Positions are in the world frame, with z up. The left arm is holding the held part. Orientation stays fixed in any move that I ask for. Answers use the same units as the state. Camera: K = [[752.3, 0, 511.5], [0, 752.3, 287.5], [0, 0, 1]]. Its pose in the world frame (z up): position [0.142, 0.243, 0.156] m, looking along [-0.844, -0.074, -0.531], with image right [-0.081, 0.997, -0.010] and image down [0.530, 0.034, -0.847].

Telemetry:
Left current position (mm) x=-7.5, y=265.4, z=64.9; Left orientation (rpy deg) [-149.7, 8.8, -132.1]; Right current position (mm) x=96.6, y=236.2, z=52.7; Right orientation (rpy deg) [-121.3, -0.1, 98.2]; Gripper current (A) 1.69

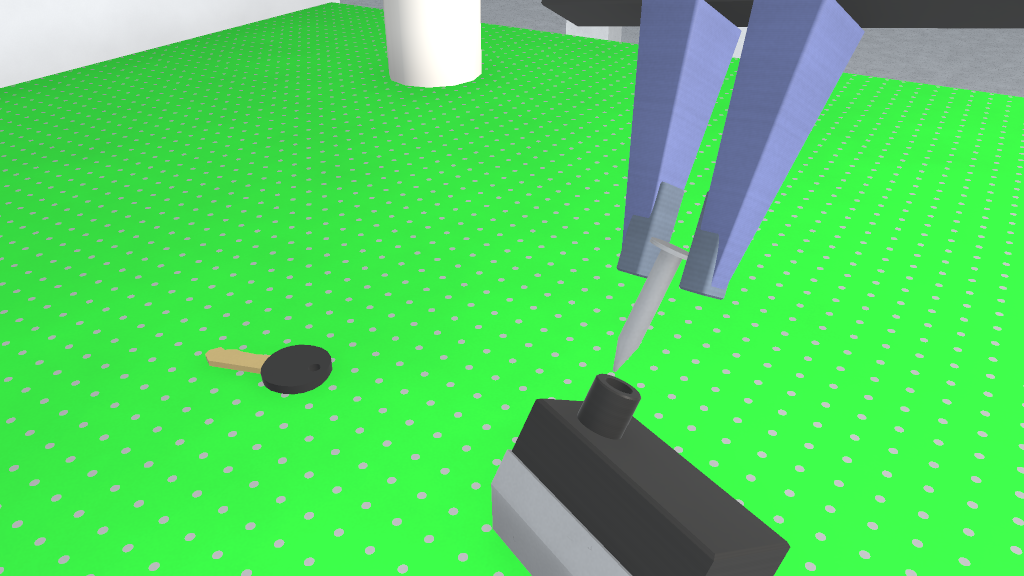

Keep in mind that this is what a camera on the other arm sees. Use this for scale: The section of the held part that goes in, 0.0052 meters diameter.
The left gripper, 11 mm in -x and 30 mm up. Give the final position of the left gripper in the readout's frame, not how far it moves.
x=-18.5, y=265.4, z=94.9

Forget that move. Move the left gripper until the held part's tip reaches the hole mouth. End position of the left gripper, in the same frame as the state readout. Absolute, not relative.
x=-4.6, y=266.6, z=62.9

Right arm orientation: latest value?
[-121.3, -0.1, 98.2]
